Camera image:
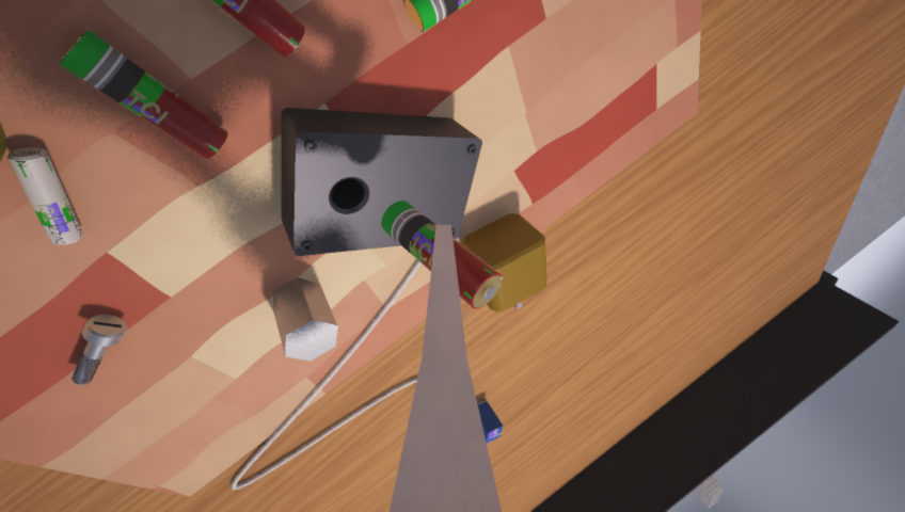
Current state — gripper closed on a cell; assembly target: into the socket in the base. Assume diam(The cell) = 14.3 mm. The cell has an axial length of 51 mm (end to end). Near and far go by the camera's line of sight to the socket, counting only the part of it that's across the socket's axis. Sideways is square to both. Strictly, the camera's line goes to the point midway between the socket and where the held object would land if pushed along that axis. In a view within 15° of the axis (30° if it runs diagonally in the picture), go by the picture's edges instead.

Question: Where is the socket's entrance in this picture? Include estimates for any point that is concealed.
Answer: x=349, y=196

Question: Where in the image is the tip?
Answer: x=395, y=216

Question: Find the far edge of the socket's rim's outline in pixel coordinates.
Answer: x=358, y=207

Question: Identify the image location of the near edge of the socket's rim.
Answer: x=340, y=183

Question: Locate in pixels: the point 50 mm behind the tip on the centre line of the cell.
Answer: x=487, y=291

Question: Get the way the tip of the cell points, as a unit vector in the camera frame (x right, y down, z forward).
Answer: [-0.66, -0.53, 0.54]

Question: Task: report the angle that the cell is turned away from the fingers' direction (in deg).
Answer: 41 degrees

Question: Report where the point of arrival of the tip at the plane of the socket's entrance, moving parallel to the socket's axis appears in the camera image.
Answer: x=368, y=180

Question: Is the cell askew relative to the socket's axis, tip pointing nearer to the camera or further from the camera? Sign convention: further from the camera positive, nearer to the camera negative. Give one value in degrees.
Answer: -10

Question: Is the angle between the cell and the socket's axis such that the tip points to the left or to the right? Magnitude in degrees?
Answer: left, 11 degrees

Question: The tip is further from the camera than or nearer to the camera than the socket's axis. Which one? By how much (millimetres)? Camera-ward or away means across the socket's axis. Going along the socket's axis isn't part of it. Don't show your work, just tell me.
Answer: nearer, 1 mm
